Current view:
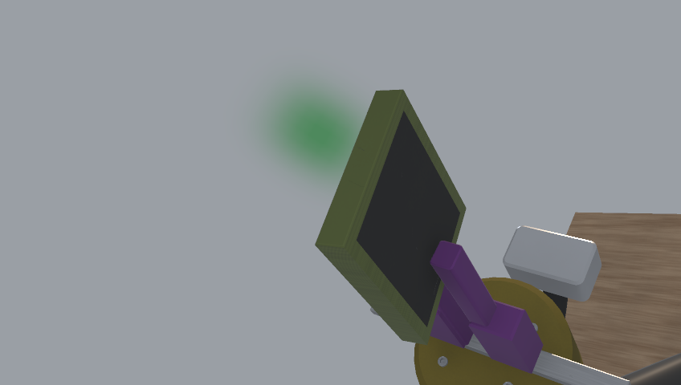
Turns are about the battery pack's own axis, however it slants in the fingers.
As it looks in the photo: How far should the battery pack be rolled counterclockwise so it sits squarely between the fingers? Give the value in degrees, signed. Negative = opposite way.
-10
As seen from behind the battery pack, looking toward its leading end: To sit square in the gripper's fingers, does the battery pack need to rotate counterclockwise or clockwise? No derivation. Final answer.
Counterclockwise
